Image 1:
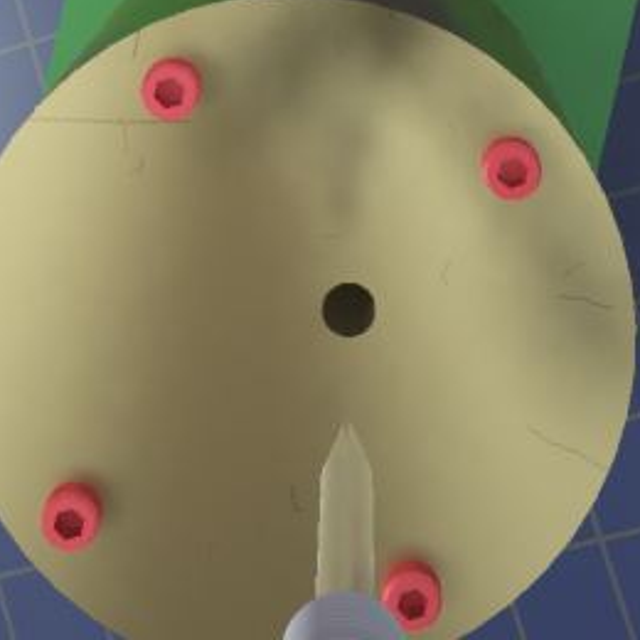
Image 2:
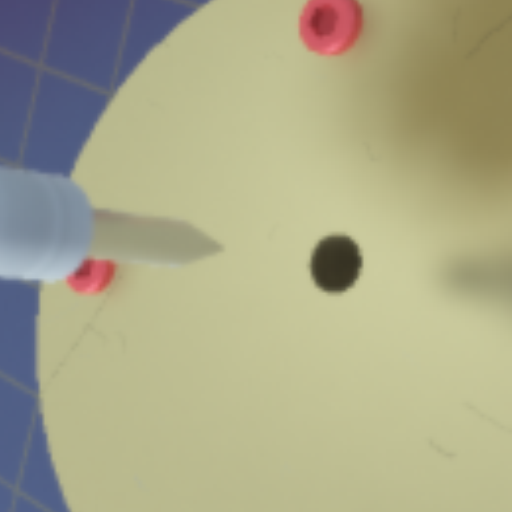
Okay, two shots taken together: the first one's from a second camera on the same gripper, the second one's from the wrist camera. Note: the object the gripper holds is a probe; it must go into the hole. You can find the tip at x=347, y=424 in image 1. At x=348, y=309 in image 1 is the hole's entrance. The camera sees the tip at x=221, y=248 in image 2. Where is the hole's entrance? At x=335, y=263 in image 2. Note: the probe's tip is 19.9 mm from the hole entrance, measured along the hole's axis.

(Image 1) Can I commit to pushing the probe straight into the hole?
Yes. It's lined up and straight, so slide it straight in.
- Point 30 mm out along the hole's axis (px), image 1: x=346, y=504
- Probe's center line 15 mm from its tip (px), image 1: x=345, y=546
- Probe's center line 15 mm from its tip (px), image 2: x=124, y=237
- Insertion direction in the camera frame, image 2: [0.72, 0.01, 0.69]
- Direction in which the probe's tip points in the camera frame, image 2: [0.72, 0.01, 0.69]
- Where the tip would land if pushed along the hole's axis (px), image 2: x=334, y=262
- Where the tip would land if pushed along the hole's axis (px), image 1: x=349, y=307
